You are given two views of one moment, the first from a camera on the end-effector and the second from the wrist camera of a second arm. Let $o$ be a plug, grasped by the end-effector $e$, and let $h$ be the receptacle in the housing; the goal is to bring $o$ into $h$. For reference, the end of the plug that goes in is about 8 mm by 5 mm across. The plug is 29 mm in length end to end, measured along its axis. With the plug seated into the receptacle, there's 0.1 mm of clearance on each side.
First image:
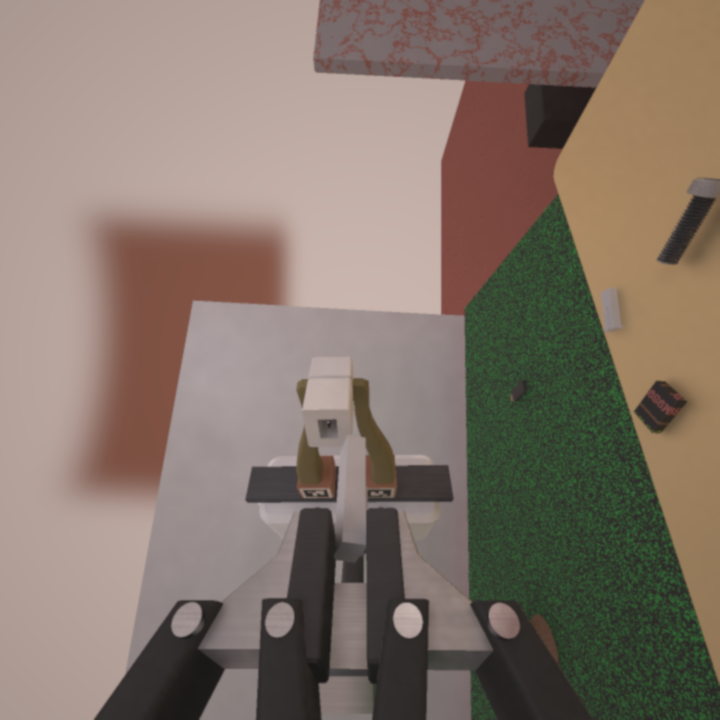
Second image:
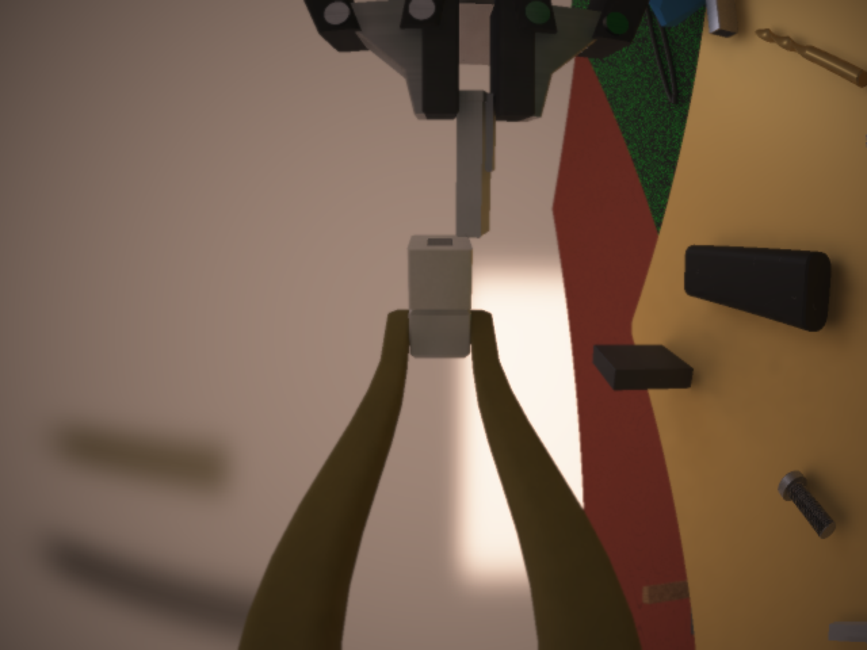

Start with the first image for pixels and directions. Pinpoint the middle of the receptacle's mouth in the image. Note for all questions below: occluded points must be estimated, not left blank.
[328, 429]
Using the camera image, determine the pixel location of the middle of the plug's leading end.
[352, 443]
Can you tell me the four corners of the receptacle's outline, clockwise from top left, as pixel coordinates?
[317, 419], [336, 419], [338, 438], [320, 438]
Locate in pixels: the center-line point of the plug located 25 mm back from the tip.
[349, 535]
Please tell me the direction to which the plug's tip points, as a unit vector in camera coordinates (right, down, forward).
[0.01, -0.62, 0.78]
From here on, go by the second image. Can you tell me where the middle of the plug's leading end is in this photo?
[473, 234]
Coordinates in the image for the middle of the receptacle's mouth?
[439, 241]
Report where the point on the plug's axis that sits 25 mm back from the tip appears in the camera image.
[474, 111]
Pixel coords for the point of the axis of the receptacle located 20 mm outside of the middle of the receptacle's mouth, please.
[439, 147]
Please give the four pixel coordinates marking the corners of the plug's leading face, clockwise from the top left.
[455, 236], [466, 230], [489, 231], [480, 238]
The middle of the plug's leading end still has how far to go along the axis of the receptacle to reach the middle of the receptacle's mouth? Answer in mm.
2.3 mm
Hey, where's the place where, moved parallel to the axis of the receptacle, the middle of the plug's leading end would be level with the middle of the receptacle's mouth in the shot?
[472, 245]
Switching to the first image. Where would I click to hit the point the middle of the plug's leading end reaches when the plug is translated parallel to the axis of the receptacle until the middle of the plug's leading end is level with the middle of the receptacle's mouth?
[352, 437]
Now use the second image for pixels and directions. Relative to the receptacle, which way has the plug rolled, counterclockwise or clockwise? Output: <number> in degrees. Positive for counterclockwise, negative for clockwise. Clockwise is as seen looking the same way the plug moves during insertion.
-19
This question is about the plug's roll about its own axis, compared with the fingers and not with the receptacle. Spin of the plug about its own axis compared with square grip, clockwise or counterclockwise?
clockwise
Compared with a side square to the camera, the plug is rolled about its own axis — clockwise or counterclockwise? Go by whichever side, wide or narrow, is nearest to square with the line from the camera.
clockwise
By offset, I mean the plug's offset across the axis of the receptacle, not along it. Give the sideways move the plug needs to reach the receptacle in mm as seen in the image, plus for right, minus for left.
-6.9 mm
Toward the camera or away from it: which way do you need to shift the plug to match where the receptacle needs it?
Away
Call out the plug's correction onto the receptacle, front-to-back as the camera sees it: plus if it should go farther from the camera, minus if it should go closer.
+3.4 mm
